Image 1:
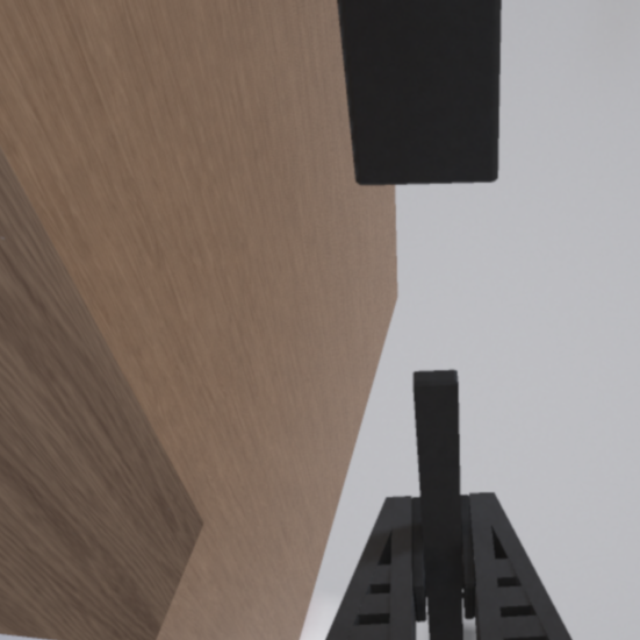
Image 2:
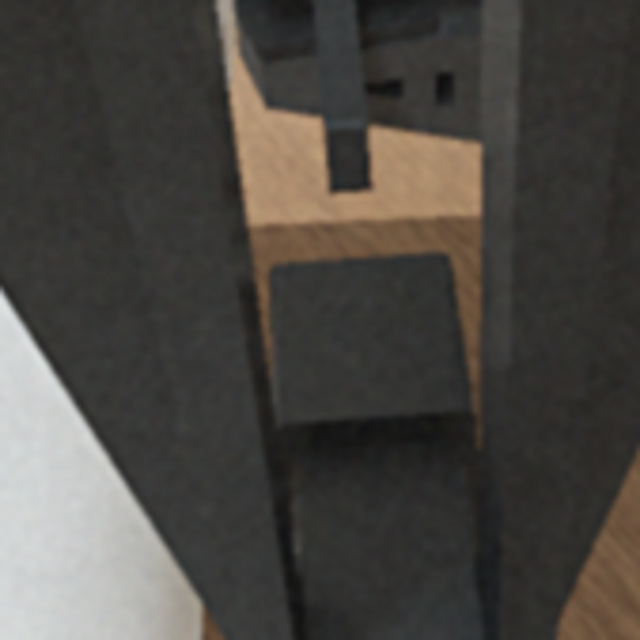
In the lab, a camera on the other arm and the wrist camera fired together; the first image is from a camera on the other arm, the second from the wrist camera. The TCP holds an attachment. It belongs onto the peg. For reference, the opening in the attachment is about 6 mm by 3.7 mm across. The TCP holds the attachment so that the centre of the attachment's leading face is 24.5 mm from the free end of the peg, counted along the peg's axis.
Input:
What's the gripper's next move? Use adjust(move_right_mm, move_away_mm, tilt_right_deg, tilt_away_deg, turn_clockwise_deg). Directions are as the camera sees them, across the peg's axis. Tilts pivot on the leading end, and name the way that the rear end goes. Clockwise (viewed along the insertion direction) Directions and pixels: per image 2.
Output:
adjust(0.0, 0.0, 0, 0, 0)
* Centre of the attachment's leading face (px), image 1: (426, 168)
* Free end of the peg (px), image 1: (435, 375)
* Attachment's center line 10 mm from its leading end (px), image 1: (422, 56)
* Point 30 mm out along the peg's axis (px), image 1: (424, 109)
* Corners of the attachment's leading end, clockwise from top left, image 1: (362, 154), (489, 151), (499, 183), (354, 187)
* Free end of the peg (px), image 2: (348, 160)
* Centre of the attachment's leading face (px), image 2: (366, 351)
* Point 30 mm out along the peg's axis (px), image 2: (371, 401)
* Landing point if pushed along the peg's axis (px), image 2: (348, 160)
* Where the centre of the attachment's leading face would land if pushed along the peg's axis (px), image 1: (435, 375)
